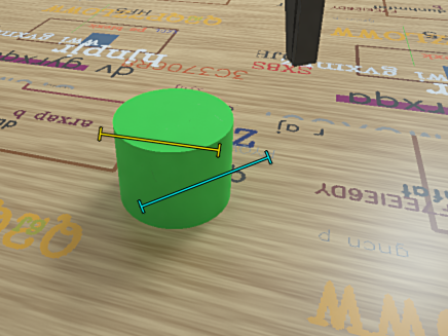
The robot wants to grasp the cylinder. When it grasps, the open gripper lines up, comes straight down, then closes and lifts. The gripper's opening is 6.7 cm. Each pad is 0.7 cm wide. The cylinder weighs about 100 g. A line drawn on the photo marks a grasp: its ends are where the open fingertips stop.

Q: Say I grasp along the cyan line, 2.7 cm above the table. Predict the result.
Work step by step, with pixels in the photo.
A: Open fingertips: [141, 206] and [268, 157]
Way in: clear.
The fingers overlap it by 1.8 cm from their tips.
They only catch its edge, so the first finger pushes it aside.
Answer: A finger catches its edge, and pushes it aside.
